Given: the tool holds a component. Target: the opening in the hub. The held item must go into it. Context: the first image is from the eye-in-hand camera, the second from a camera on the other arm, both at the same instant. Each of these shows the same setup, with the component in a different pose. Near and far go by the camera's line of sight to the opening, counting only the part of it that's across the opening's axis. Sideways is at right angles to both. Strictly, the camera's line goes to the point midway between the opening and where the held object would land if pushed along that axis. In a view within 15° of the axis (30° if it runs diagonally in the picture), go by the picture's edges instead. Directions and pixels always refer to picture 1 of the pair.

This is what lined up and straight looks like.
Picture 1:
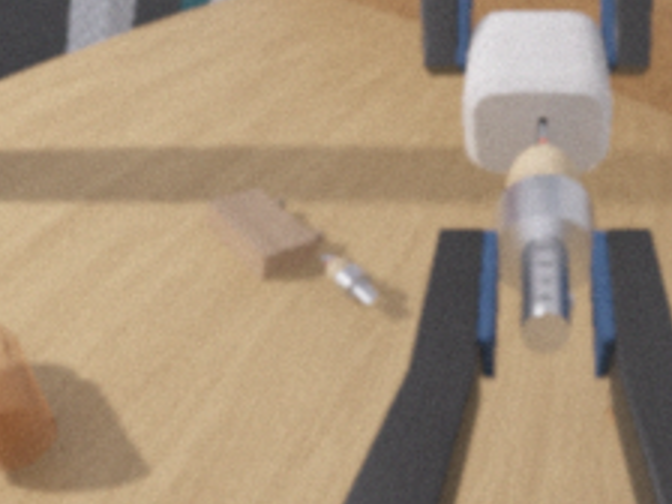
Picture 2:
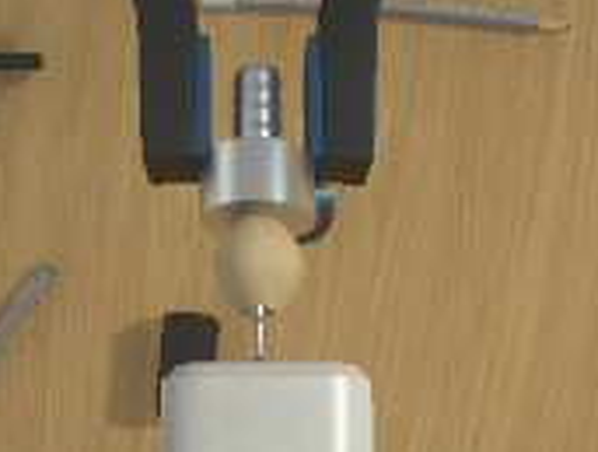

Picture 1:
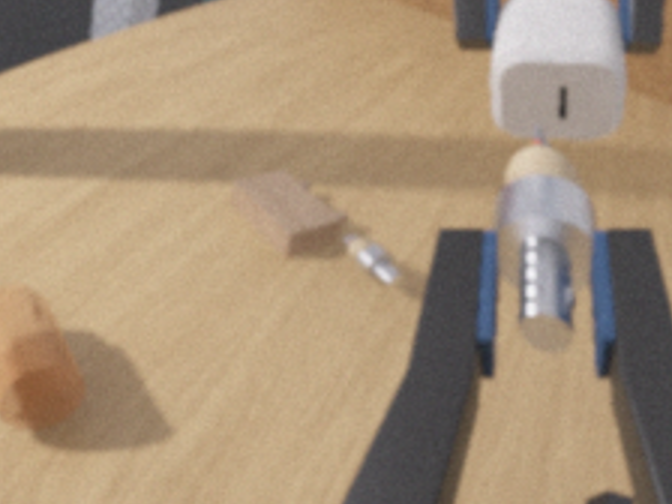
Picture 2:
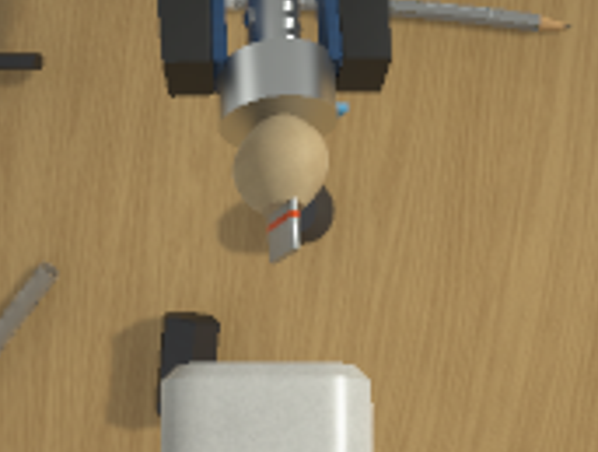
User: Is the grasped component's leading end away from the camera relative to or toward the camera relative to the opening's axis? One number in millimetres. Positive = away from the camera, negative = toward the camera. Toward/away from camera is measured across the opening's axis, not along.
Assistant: -3

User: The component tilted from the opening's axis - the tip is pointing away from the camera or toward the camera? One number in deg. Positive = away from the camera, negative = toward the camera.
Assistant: 0

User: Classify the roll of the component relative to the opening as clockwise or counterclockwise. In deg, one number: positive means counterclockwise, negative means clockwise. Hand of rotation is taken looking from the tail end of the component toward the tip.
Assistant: 23

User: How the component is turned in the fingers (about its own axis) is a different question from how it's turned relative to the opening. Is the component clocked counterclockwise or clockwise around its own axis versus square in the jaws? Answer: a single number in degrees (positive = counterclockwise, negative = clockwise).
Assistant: 23

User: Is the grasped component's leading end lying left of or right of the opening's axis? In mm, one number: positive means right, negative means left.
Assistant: -4

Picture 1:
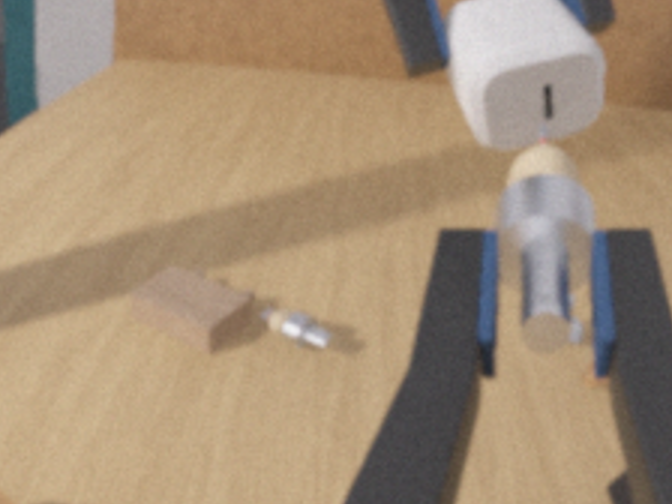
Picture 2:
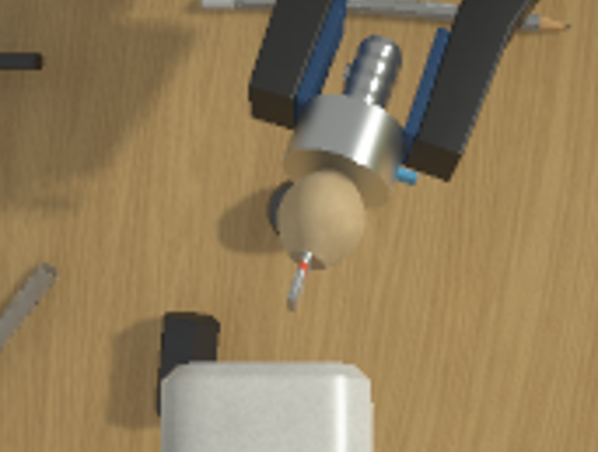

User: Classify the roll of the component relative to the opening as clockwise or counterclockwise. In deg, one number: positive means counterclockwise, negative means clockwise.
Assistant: -3

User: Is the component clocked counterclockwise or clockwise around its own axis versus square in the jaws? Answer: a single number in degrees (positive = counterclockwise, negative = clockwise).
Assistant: 0

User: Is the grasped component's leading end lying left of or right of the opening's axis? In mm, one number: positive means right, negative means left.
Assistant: -5
